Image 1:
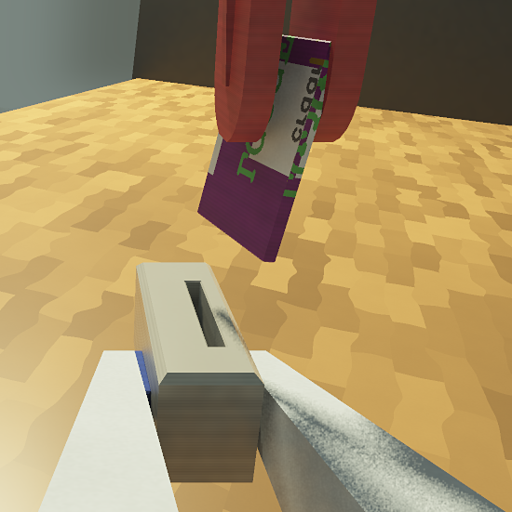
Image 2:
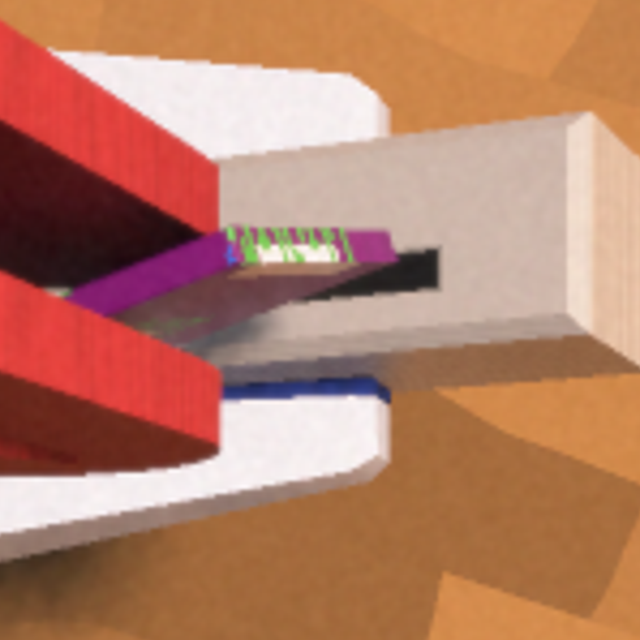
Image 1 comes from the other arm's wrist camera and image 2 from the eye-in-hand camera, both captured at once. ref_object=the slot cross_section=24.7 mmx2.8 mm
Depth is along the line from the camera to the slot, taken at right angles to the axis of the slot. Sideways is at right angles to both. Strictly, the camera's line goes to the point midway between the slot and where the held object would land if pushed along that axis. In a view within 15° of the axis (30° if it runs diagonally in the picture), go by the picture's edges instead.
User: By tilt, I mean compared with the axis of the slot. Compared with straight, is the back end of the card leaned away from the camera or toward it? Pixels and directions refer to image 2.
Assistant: Toward the camera

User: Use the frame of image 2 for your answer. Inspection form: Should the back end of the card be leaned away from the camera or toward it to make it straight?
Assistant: The back end should be leaned 8° away from the camera.

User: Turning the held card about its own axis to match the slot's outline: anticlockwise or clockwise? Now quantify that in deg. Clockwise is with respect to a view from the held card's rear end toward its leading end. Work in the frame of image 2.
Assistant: clockwise, 15 degrees

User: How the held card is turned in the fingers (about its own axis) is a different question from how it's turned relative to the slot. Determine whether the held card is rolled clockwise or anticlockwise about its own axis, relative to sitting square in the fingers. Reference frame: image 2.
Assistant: anticlockwise

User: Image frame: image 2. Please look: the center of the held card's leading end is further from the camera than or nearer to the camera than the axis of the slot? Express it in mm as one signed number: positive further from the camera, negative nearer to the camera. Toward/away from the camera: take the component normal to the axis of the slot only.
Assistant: -3.7

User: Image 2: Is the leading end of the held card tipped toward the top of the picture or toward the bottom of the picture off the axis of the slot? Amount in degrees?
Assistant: up, 9 degrees

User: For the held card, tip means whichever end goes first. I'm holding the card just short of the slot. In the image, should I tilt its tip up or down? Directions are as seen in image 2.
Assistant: Down

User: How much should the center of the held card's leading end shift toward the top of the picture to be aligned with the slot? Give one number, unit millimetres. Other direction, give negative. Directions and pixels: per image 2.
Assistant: 2.7
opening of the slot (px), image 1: (203, 310)
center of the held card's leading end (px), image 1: (232, 235)
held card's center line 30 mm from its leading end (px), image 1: (285, 49)
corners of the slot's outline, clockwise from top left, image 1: (185, 281), (200, 281), (226, 346), (208, 346)
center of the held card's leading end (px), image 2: (229, 309)
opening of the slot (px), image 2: (271, 285)
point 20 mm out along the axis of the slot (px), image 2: (159, 228)
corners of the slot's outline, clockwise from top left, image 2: (114, 281), (436, 248), (436, 288), (114, 319)
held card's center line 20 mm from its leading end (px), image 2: (121, 316)
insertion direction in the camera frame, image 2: [0.43, -0.04, 0.90]
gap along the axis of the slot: 12.9 mm
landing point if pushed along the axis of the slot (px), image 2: (297, 340)
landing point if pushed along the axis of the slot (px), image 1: (225, 305)

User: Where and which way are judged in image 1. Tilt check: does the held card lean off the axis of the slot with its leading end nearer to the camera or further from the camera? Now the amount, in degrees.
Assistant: nearer, 5 degrees
